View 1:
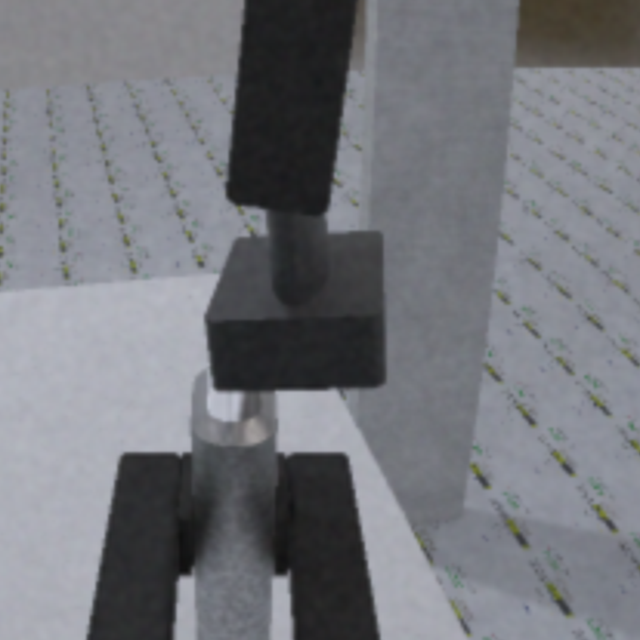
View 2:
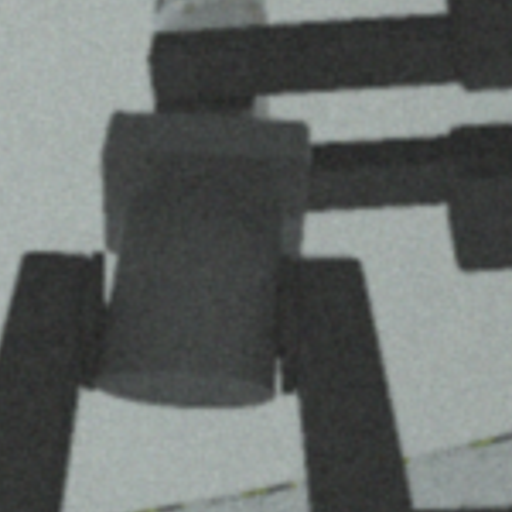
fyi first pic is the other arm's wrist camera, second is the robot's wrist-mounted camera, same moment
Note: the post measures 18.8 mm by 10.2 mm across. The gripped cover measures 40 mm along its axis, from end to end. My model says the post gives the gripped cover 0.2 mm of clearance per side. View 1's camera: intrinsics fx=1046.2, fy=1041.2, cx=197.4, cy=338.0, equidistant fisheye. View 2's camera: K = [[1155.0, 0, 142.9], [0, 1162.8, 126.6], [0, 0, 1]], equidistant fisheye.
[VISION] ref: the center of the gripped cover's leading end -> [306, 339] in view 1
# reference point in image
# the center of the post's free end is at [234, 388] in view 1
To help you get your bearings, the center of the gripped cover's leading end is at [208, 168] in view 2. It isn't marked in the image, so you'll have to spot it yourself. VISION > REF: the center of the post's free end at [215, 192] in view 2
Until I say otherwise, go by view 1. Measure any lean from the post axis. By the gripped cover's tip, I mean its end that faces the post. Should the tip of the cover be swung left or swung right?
It should be swung left.
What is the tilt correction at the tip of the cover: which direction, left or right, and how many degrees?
Left, 6°
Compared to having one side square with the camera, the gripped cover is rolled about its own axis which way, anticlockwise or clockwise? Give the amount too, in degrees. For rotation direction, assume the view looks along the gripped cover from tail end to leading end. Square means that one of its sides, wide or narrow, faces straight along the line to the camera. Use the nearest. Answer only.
6° clockwise
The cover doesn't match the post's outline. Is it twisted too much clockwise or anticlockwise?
clockwise
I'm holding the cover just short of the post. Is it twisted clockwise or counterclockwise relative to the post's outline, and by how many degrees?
Clockwise, 7 degrees.
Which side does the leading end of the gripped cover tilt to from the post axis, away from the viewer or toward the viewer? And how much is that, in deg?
5° toward
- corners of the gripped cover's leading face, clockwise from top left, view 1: [241, 298], [385, 292], [386, 389], [210, 394]
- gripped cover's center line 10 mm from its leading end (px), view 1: [300, 258]
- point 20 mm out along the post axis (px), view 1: [233, 234]
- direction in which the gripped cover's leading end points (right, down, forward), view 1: [0.11, 0.91, 0.40]
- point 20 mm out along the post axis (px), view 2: [218, 276]
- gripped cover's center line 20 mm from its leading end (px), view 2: [197, 268]
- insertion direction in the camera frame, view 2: [0.03, -0.51, 0.86]
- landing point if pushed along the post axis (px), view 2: [207, 144]
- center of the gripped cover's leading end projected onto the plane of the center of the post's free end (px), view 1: [304, 386]
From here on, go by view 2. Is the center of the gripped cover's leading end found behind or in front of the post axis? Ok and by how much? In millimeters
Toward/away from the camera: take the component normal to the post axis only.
8.4 mm in front
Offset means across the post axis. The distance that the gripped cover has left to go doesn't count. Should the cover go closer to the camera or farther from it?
Farther
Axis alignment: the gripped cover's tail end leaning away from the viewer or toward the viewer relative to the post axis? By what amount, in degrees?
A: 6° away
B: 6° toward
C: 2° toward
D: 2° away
A
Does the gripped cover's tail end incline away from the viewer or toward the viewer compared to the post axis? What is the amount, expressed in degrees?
6° away
